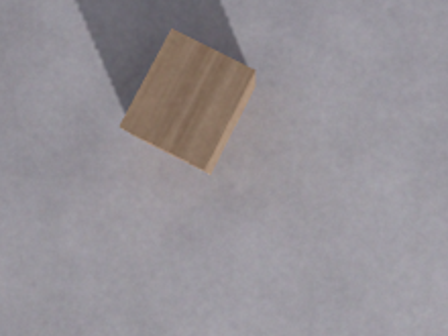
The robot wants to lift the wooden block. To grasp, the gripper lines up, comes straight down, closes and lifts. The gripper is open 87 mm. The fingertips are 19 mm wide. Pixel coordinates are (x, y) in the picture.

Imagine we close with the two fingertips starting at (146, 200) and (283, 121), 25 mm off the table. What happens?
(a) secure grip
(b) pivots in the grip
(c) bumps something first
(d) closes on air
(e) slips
e
